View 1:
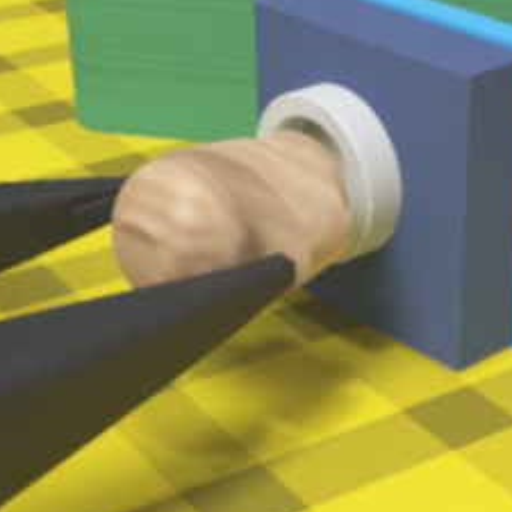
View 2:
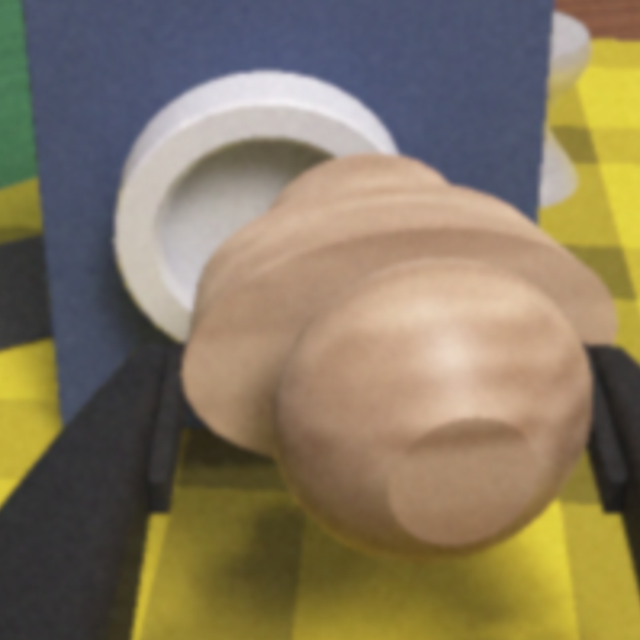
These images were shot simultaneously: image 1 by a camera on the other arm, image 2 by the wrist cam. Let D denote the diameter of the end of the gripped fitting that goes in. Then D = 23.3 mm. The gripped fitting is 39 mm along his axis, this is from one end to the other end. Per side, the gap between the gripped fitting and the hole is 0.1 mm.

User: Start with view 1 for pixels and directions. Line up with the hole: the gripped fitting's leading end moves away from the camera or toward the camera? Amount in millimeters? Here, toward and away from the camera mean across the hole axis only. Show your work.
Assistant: View 1: tip at [302, 191], hole at [310, 180]
View 2: tip at [360, 249], hole at [266, 238]
Let g be the gap along the axis, d the offset away from view 1's camera, and s the offset downward in view 1
s ≈ 1.4 mm
In view 1 it looks 1.9 mm out along the axis: 0.81 g + 0.59 d = 1.9
In view 2 it looks 9.7 mm across the axis (right is positive): -0.89 d + 0.46 s = 9.7
Solving: g = 9.8 mm, d = -10.2 mm
Final answer: 10.2 mm away

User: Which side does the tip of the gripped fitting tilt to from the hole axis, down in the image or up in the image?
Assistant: Up

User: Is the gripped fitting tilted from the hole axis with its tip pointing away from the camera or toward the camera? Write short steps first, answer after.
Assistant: If it were straight, the gripped fitting would be seen about 54° from end-on
It's seen about 48° from end-on
Its rear end leans 54 - 48 = 6° toward the camera, so its tip points away from the camera
Final answer: Away
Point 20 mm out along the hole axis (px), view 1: [226, 209]
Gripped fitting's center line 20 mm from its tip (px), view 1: [222, 223]
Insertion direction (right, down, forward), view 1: [0.73, -0.33, 0.61]
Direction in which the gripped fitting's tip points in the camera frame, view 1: [0.64, -0.34, 0.69]
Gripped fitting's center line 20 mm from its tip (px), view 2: [406, 351]
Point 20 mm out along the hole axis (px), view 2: [273, 339]
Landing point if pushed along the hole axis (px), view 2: [351, 205]
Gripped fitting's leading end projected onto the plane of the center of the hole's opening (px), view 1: [343, 176]
